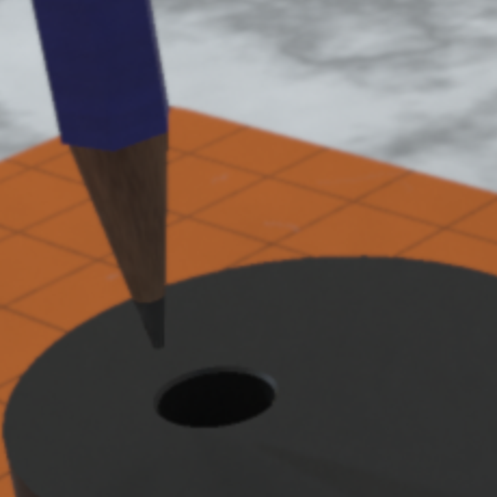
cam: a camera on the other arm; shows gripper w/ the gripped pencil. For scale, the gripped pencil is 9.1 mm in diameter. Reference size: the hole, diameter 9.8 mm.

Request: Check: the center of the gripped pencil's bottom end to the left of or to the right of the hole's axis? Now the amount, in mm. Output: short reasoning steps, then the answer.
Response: Lower end at (158, 346), hole at (216, 396)
Gap along the axis ≈ 6.3 mm
Pushed straight in, it lands at (168, 414)
Its miss has a component of 49.4 px to the left
Scale that way ≈ 12.17 px/mm
Offset = 49.4 / 12.17 = 4.1 mm
Answer: left, 4.1 mm

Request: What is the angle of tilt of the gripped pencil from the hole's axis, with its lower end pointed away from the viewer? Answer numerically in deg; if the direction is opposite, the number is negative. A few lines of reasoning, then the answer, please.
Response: Lower end at (158, 346)
20 mm back along its center line: (114, 114)
If it were straight, that would be at (122, 108)
The difference has a component of 4.9 px toward the viewer
At about 4.73 px/mm, that's 4.9 / 4.73 = 1.0 mm
Its top leans asin(1.0 / 20) = 3° that way, so its lower end points away from the viewer
Answer: 3

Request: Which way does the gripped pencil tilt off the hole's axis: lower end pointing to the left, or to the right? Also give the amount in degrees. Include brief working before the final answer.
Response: Lower end at (158, 346)
20 mm back along its center line: (114, 114)
If it were straight, that would be at (122, 108)
The difference has a component of 8.8 px to the left
At about 13.56 px/mm, that's 8.8 / 13.56 = 0.6 mm
Its top leans asin(0.6 / 20) = 2° that way, so its lower end points to the right
Answer: right, 2 degrees

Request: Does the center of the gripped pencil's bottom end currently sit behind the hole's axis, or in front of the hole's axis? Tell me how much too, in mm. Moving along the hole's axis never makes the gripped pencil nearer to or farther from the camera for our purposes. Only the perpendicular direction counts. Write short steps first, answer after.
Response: Lower end at (158, 346), hole at (216, 396)
Gap along the axis ≈ 6.3 mm
Pushed straight in, it lands at (168, 414)
Its miss has a component of 11.6 px toward the viewer
Scale that way ≈ 5.84 px/mm
Offset = 11.6 / 5.84 = 2.0 mm
Answer: in front, 2.0 mm

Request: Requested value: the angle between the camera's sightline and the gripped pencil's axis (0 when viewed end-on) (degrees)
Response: 60 degrees

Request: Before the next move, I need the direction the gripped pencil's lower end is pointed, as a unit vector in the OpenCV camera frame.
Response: [0.08, 0.80, 0.59]
